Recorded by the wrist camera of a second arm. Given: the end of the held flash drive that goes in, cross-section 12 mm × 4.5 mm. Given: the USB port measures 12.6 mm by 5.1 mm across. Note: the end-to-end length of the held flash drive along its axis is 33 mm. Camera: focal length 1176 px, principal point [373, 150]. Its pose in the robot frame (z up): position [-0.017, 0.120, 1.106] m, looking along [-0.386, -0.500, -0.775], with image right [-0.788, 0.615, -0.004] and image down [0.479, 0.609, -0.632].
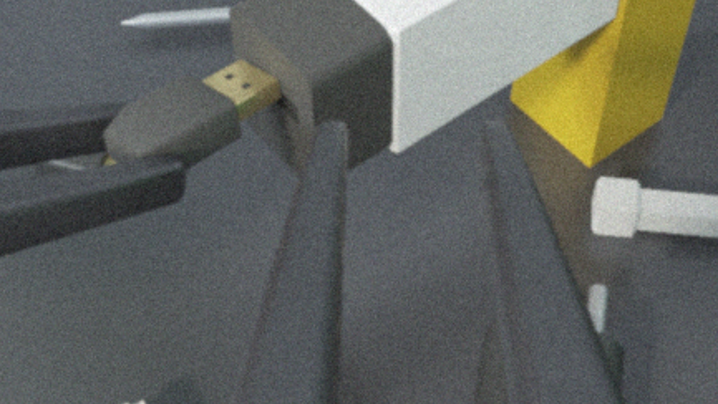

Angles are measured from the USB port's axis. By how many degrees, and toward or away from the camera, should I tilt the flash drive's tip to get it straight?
8 degrees, toward the camera.
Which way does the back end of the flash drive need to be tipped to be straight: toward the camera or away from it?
The back end needs to be tipped away from the camera.
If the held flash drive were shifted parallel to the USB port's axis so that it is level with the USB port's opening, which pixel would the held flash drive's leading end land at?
[265, 75]
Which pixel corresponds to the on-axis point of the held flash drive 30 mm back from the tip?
[139, 147]
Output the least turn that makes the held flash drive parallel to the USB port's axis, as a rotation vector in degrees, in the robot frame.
[0, 6, -6]
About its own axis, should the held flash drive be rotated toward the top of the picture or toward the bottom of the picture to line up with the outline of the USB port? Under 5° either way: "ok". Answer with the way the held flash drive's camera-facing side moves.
Down
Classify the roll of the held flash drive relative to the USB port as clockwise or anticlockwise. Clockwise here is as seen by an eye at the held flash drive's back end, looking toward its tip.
Anticlockwise
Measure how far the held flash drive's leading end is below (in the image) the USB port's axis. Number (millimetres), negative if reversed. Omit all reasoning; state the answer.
-5.4
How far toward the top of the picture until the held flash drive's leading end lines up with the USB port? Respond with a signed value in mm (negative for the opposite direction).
-5.4
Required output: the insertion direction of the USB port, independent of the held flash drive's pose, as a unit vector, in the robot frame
[-1.00, -0.01, 0.00]
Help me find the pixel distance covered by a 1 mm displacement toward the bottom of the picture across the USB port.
5.0
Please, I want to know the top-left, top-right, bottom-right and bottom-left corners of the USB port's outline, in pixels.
[261, 71], [298, 108], [299, 125], [263, 88]
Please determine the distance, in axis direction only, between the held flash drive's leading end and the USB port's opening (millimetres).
1.0 mm
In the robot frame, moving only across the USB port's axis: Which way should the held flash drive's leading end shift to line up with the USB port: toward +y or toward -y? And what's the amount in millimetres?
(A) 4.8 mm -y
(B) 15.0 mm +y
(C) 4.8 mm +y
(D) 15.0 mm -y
C
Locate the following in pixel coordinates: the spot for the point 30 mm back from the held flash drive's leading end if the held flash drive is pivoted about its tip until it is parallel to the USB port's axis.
[132, 150]
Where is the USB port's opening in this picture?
[280, 98]
